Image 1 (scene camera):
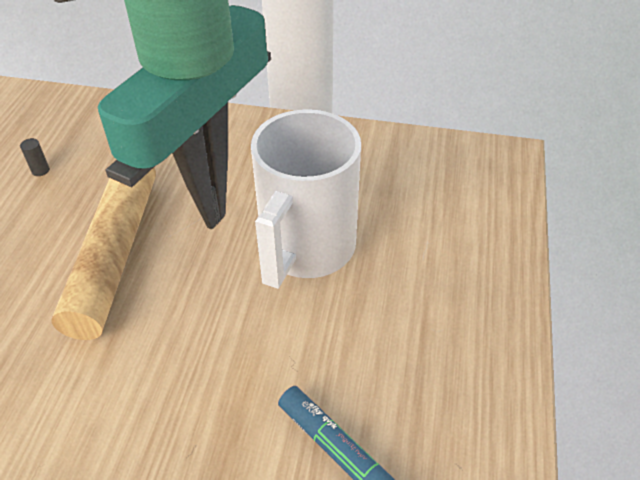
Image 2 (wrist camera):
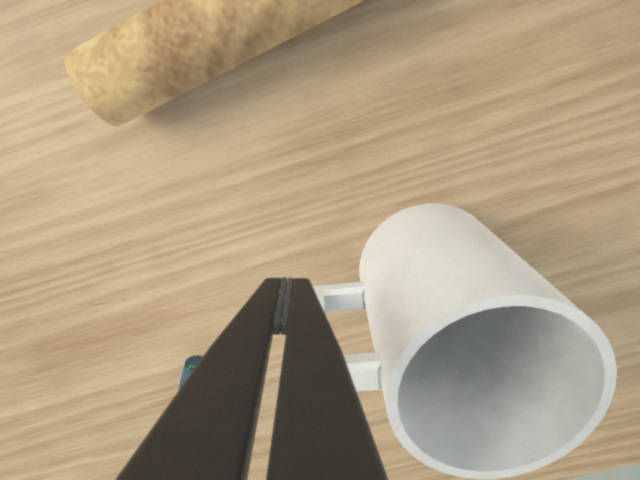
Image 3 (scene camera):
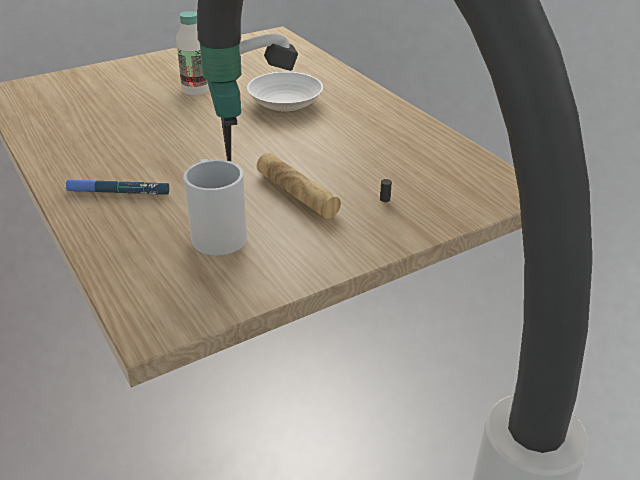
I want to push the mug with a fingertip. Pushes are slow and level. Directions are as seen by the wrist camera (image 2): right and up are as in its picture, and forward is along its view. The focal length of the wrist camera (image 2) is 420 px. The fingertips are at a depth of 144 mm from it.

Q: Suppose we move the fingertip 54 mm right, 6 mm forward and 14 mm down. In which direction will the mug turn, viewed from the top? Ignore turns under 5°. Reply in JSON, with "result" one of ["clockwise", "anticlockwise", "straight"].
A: {"result": "clockwise"}
